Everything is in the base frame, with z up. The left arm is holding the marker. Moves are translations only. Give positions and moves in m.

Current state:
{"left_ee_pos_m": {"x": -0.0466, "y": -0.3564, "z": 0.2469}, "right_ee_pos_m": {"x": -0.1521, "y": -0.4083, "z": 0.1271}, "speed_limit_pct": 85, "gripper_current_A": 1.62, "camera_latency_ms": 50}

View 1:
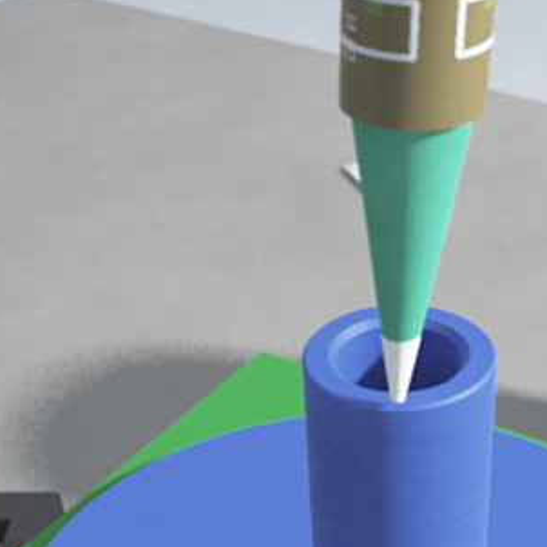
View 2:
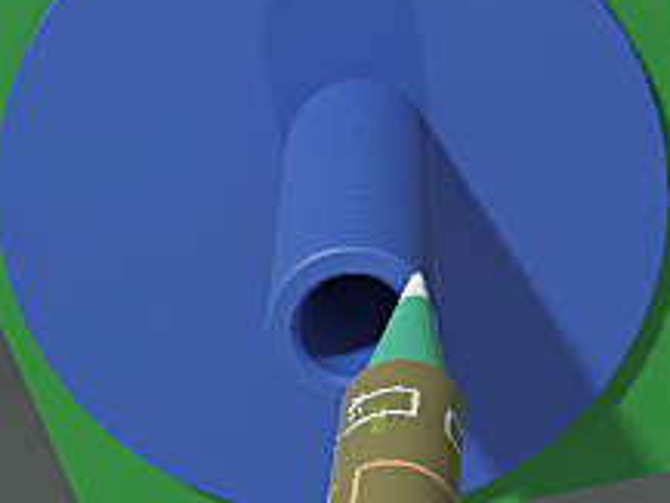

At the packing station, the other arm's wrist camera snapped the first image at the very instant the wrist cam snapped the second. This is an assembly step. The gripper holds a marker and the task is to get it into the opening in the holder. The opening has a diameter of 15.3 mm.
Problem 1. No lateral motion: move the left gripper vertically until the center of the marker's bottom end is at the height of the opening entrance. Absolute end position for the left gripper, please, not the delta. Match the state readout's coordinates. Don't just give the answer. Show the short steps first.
Now at {"x": -0.0466, "y": -0.3564, "z": 0.2469}
Move by {"x": 0.0000, "y": 0.0000, "z": -0.0012}
x: -0.0466 + 0.0000 = -0.0466
y: -0.3564 + 0.0000 = -0.3564
z: 0.2469 - 0.0012 = 0.2457
So: {"x": -0.0466, "y": -0.3564, "z": 0.2457}
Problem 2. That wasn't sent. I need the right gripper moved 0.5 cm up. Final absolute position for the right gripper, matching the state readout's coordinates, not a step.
{"x": -0.1521, "y": -0.4083, "z": 0.1321}
